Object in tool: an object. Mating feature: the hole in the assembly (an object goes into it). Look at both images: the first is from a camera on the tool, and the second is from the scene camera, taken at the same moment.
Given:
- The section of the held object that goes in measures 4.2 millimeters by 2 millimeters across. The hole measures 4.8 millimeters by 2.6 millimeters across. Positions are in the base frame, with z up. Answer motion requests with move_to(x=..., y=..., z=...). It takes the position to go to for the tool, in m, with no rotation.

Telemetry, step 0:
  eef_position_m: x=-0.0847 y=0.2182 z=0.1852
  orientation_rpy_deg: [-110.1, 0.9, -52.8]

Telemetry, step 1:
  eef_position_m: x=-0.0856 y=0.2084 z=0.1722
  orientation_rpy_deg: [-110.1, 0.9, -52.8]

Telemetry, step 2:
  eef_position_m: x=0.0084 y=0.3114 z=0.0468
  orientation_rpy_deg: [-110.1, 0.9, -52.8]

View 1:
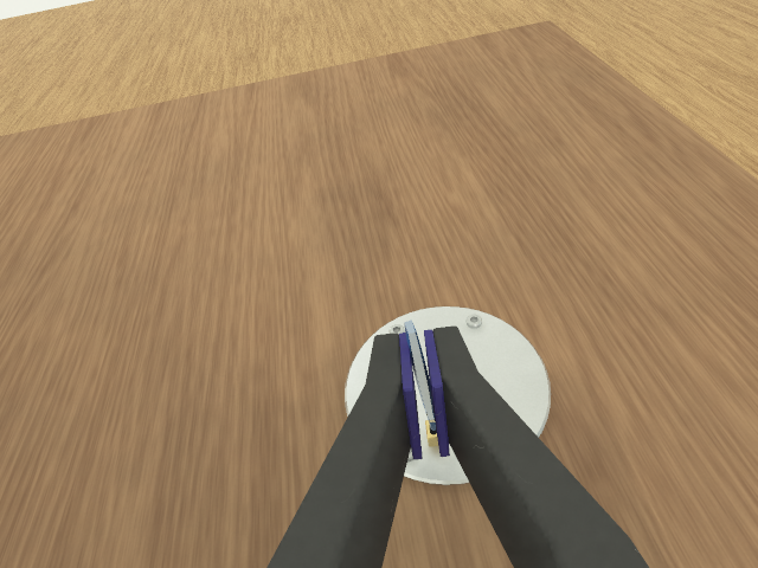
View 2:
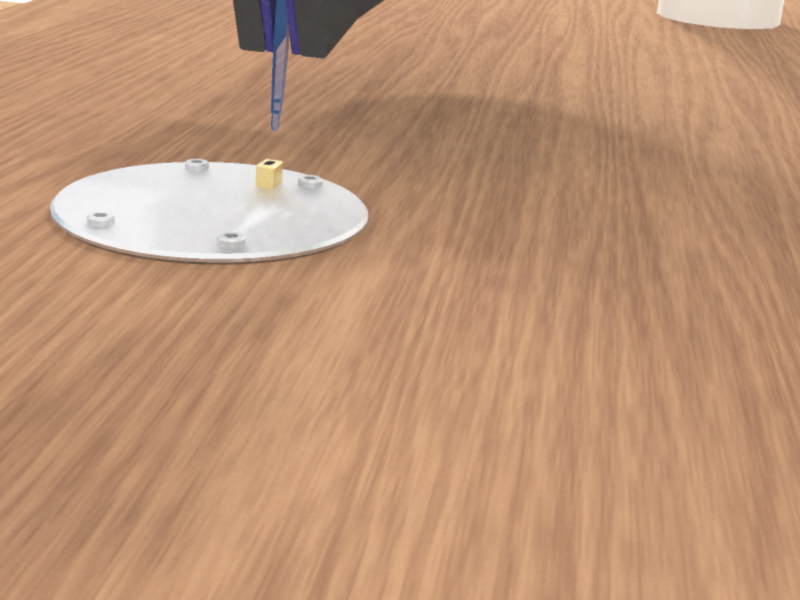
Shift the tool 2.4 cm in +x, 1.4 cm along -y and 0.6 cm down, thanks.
move_to(x=0.0324, y=0.2974, z=0.0408)
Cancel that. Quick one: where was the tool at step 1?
x=-0.0856 y=0.2084 z=0.1722
